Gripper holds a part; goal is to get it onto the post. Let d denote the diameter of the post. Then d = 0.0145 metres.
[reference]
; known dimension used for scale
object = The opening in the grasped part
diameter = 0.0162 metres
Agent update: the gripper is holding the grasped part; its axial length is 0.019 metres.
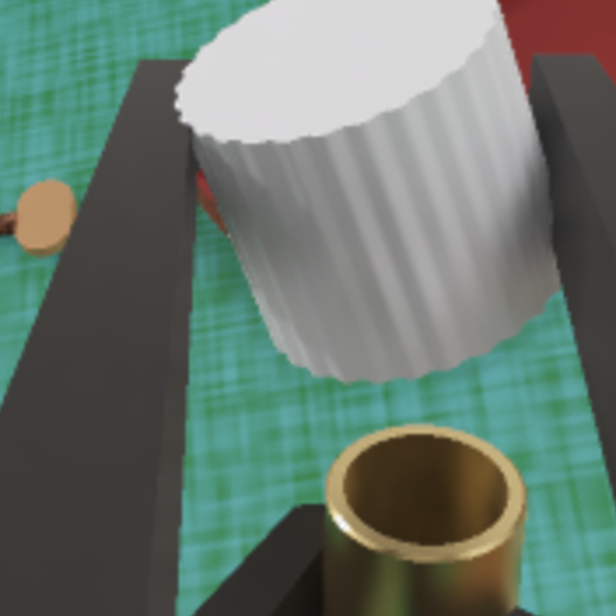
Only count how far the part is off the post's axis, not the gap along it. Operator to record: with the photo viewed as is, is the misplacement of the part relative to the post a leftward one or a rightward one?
Leftward
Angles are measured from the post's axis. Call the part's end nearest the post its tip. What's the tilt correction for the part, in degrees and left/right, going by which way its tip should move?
18° left
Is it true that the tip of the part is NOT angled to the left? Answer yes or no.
yes
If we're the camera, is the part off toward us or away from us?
away from us
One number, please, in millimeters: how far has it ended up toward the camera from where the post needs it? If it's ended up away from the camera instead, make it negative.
-4.0 mm
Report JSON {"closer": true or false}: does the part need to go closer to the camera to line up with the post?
{"closer": true}
